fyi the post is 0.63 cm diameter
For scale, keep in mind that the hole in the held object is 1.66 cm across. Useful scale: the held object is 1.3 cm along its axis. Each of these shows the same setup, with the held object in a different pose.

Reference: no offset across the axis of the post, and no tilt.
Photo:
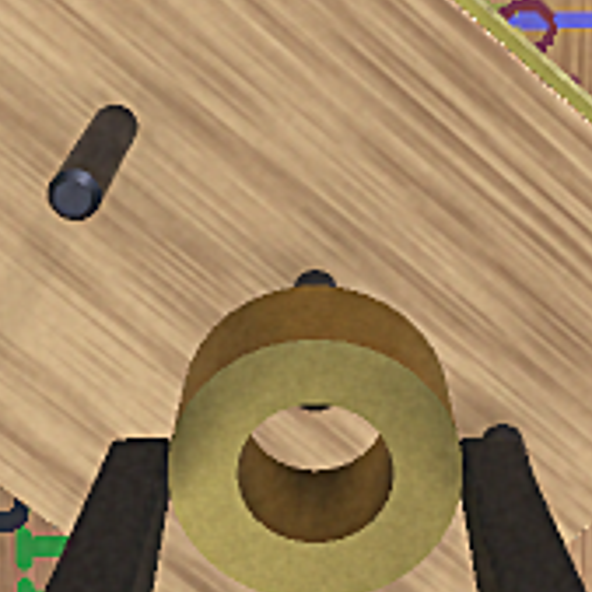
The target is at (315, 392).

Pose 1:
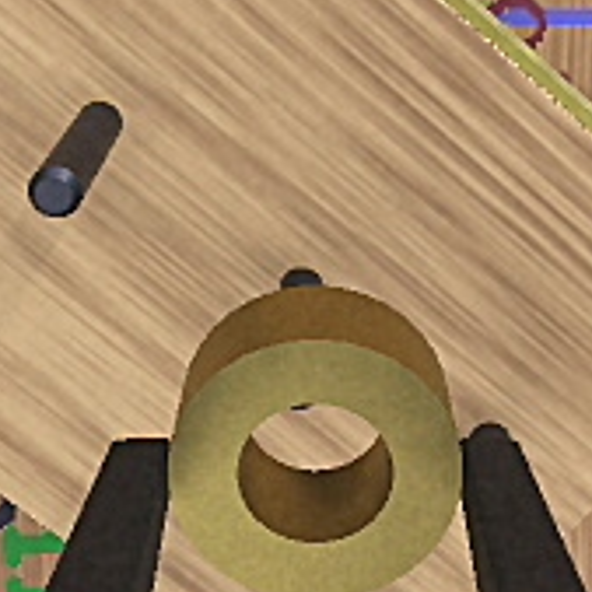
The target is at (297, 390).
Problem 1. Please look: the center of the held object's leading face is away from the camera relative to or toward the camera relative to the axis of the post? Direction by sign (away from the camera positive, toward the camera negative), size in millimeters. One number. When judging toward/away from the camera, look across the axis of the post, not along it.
0.5
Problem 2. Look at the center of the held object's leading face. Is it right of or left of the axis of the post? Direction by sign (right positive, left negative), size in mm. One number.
2.1
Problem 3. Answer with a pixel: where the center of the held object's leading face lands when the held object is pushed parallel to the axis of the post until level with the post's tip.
(315, 395)

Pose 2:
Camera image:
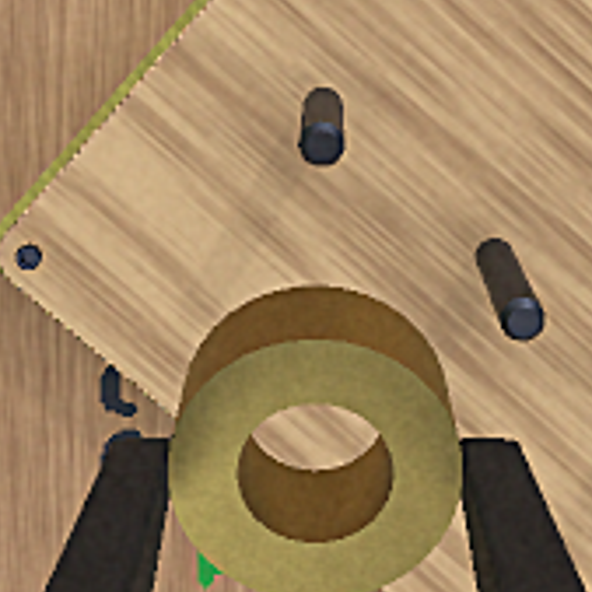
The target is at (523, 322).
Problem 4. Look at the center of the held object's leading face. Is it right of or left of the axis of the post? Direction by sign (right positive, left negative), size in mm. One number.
-27.9
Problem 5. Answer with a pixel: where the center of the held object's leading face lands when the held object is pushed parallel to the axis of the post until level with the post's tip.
(317, 328)

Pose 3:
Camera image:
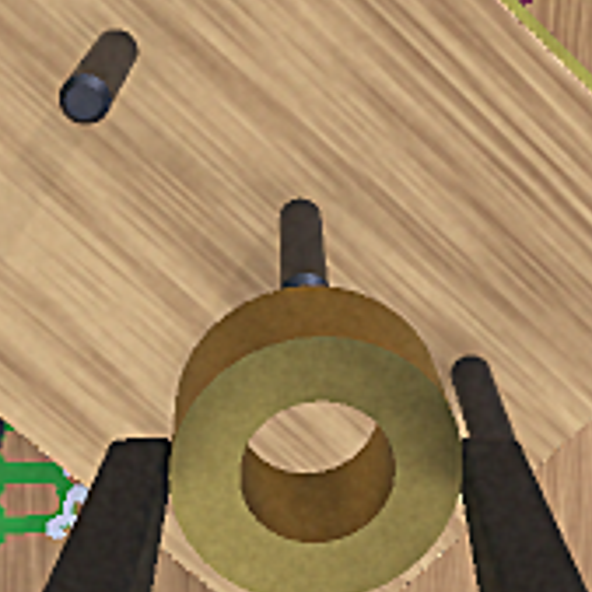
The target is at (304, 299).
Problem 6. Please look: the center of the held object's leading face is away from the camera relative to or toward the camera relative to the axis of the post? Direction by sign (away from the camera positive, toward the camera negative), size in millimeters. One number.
8.1
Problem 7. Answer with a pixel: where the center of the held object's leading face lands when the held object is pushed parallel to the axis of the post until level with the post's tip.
(306, 358)

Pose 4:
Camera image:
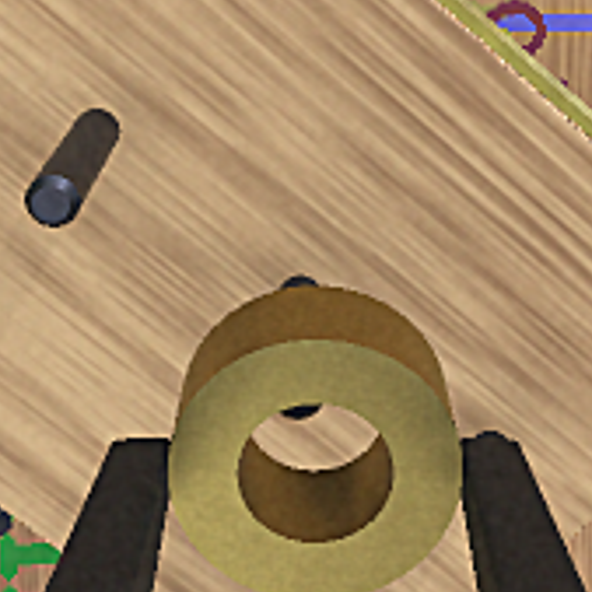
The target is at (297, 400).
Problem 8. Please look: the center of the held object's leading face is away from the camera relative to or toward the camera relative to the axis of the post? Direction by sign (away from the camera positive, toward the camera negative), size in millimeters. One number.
0.0
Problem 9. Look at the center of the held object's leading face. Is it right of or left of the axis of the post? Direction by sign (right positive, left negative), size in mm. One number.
2.0
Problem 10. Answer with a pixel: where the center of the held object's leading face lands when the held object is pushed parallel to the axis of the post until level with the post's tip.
(314, 400)

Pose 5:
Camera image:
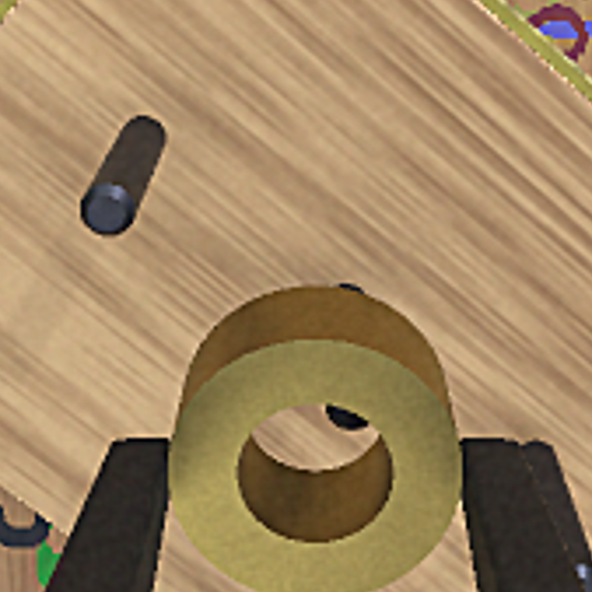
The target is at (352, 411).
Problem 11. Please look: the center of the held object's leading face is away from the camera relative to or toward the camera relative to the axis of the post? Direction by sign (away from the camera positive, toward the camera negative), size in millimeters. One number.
-0.8
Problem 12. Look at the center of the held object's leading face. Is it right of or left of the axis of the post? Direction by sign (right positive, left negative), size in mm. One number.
-4.3
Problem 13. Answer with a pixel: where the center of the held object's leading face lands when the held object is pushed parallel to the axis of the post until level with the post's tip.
(315, 406)

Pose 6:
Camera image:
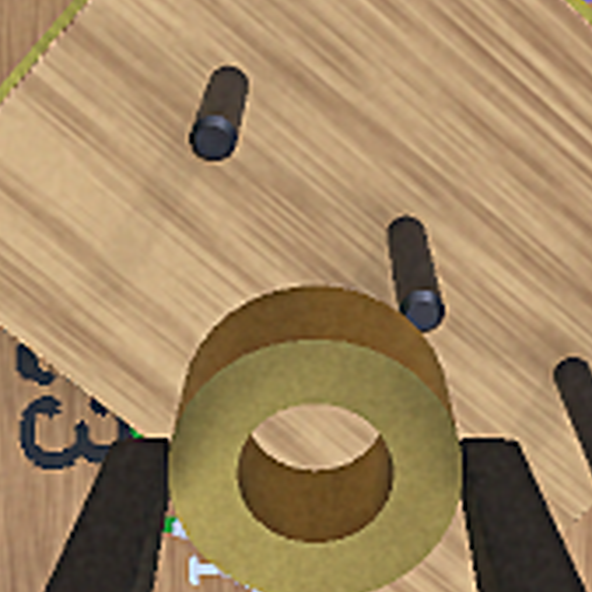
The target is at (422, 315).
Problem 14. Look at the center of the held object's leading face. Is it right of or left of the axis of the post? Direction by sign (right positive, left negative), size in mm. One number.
-14.5
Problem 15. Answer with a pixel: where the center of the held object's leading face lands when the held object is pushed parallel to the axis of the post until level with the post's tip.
(315, 322)

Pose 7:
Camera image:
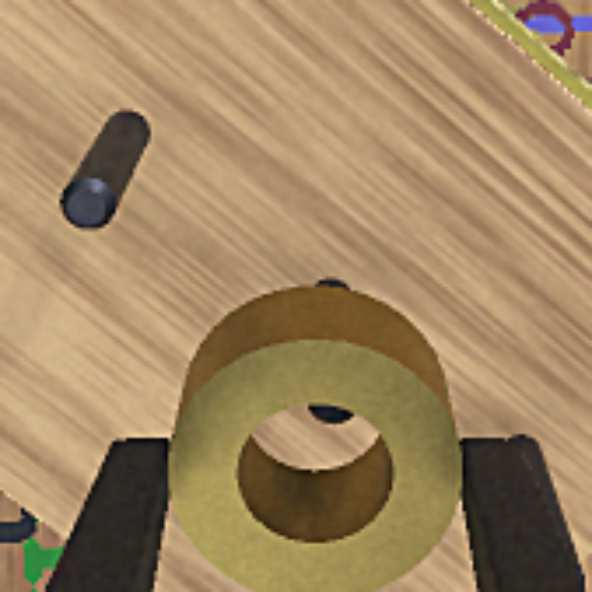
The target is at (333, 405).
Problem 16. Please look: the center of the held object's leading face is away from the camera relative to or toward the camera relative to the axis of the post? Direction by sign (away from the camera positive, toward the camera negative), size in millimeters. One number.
0.1
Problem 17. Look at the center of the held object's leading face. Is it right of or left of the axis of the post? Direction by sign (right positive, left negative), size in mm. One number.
-2.2
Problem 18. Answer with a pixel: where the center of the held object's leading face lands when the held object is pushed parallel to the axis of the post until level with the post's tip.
(315, 406)
